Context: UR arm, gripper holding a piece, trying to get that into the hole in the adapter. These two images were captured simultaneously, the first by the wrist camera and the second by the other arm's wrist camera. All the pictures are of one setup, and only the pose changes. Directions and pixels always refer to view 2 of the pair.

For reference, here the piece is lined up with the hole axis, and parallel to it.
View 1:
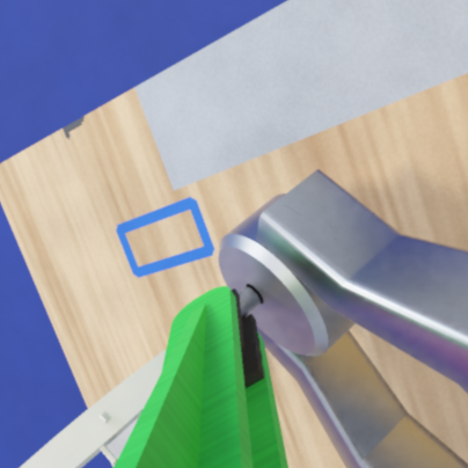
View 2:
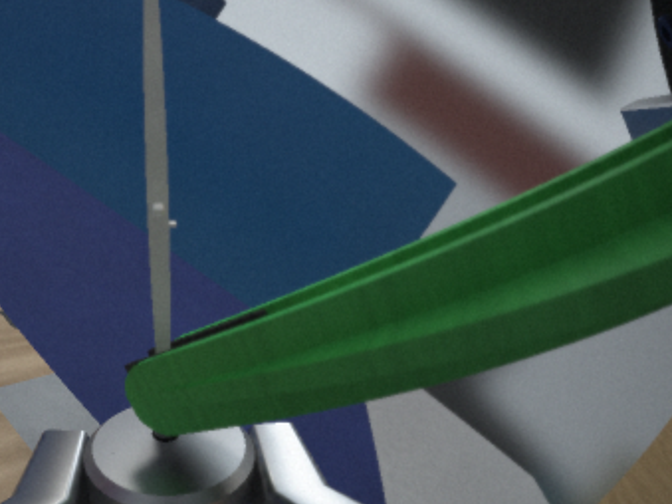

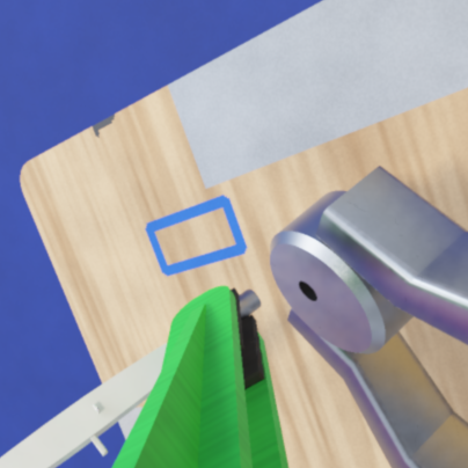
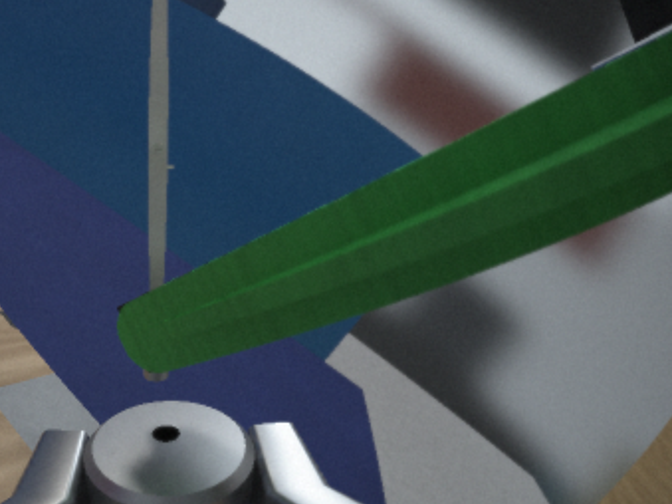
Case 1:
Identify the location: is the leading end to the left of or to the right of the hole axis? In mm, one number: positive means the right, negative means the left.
-1
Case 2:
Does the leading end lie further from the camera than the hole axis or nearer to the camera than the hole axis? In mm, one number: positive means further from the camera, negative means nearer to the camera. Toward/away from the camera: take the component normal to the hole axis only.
7
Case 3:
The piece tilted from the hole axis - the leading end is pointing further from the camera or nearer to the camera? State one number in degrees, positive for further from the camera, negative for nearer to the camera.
-4
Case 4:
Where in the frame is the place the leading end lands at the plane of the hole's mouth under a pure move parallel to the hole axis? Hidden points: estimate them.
x=157, y=413
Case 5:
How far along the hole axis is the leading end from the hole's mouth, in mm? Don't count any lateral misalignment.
9 mm

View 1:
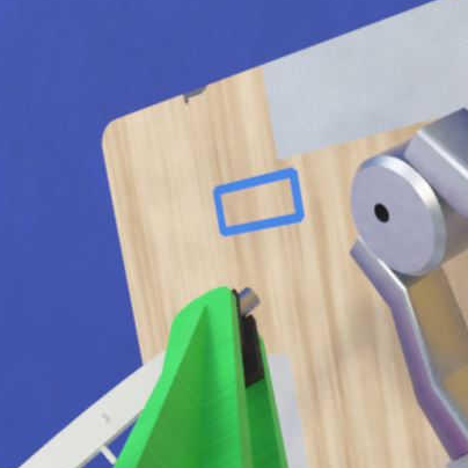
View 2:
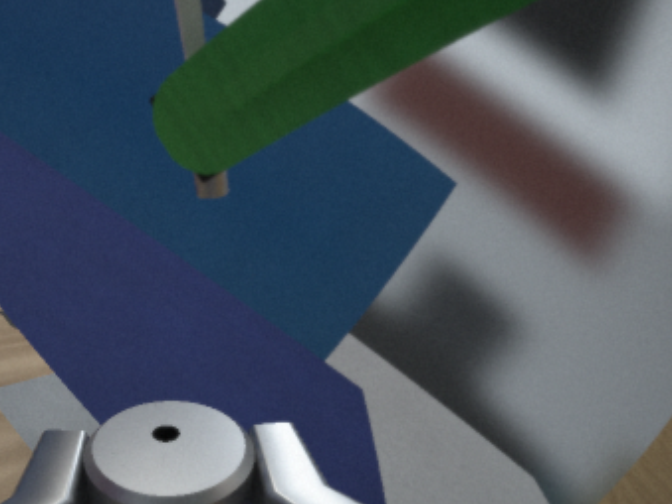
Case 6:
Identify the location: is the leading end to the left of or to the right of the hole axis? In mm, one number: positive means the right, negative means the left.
8
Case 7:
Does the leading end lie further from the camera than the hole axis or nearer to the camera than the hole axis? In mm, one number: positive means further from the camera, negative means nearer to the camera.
-5
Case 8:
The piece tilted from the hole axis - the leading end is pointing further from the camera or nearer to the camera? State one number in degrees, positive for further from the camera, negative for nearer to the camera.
10
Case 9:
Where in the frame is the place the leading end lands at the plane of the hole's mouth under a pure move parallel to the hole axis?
x=210, y=450
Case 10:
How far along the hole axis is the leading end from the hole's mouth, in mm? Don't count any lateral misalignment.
45 mm
